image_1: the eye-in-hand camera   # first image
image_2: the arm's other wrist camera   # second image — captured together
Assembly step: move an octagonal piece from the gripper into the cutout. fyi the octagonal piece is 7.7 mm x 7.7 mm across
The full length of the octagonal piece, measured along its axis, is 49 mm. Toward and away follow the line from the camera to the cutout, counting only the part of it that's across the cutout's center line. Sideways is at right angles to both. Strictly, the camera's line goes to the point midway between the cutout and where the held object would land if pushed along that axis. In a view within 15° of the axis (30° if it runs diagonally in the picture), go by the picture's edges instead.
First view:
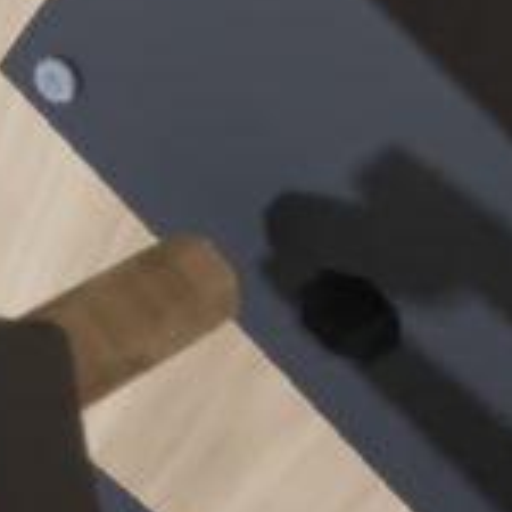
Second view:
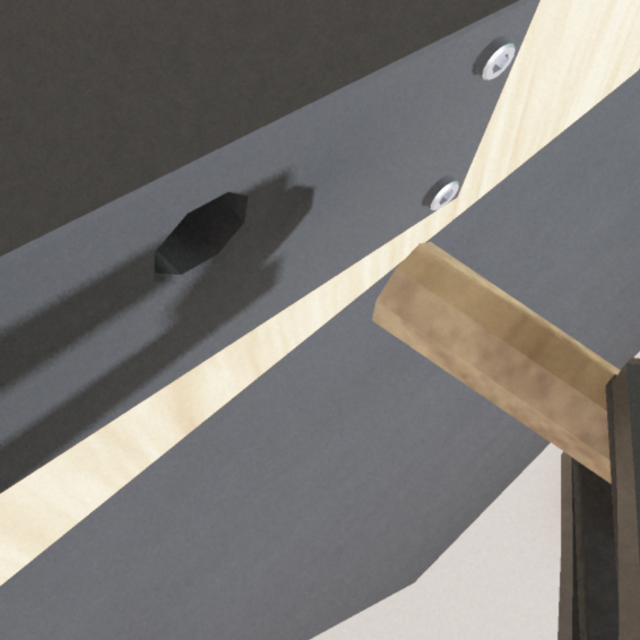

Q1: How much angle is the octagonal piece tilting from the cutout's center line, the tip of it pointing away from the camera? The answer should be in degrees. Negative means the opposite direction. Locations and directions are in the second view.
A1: -3
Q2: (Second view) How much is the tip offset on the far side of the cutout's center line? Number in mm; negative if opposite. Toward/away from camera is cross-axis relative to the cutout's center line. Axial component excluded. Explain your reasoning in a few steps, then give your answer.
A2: The second view: tip at [401, 280], cutout at [206, 238]
The first view: tip at [196, 281], cutout at [345, 320]
Let g be the gap along the axis, d the offset away from the second view's camera, and s the offset downward in the second view
s ≈ -8.6 mm
In the second view it looks 12.8 mm out along the axis: 0.9 g + 0.42 d + 0.03 s = 12.8
In the first view it looks 4.5 mm out along the axis: 0.67 g - 0.71 d - 0.22 s = 4.5
Solving: g = 11.3 mm, d = 7.0 mm
Answer: 7.0
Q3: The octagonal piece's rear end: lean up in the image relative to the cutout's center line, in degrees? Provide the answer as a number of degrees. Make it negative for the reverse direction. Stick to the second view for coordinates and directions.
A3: 10
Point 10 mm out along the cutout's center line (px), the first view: [288, 385]
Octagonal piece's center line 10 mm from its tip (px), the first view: [106, 332]
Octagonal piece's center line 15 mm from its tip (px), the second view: [548, 380]
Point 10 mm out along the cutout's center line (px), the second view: [294, 327]
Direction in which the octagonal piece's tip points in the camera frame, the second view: [-0.83, -0.56, 0.05]
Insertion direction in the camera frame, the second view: [-0.72, -0.69, 0.12]
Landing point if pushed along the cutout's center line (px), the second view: [310, 191]
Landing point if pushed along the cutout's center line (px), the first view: [266, 214]
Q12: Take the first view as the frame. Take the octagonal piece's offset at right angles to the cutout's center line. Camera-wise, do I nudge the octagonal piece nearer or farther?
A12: farther
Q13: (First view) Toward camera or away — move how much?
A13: 3.2 mm away from the camera.
